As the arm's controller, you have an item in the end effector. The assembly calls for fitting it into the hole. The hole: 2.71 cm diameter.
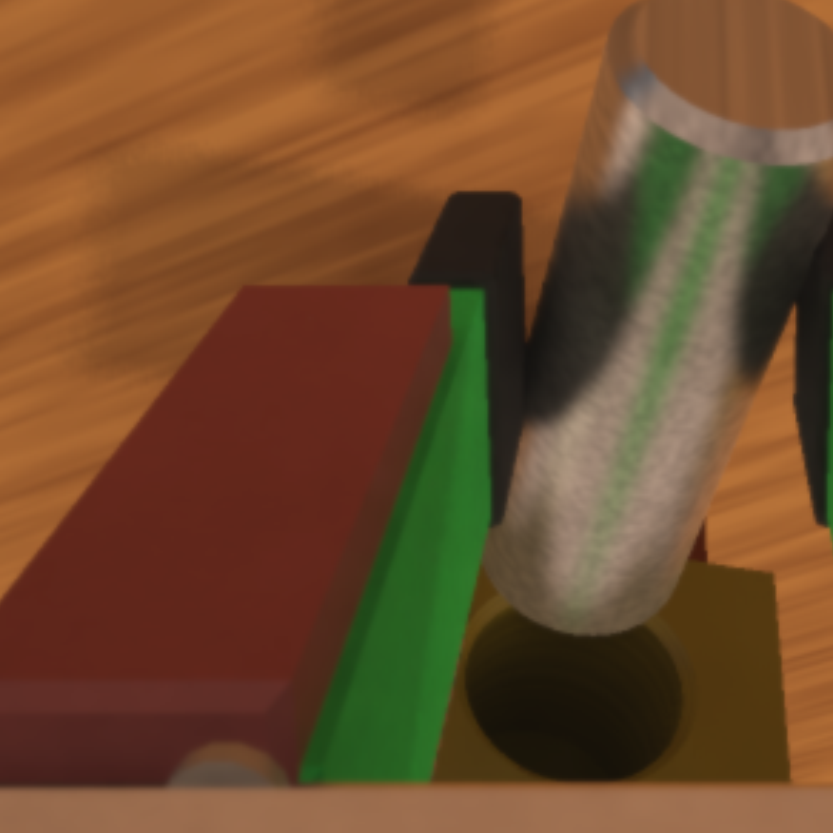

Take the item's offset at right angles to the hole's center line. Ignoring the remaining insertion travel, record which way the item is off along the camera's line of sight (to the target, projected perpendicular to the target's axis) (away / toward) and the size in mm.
Away, 2.2 mm
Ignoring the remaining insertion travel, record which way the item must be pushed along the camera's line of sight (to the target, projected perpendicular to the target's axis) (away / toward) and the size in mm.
Toward, 2.2 mm
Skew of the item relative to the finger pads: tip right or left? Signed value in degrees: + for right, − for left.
-13
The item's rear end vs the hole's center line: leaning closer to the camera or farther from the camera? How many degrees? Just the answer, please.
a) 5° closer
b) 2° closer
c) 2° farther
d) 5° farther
a
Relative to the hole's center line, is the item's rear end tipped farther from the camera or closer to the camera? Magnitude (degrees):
closer, 5°
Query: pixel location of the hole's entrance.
x=577, y=677
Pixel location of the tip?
x=577, y=554
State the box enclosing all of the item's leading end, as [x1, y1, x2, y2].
[493, 485, 659, 629]
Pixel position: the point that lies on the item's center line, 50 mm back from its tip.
x=680, y=251
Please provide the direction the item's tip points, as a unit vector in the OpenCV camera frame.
[-0.23, 0.71, 0.66]
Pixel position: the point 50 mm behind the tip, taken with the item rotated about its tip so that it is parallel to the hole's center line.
x=682, y=222
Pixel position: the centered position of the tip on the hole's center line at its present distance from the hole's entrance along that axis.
x=610, y=580
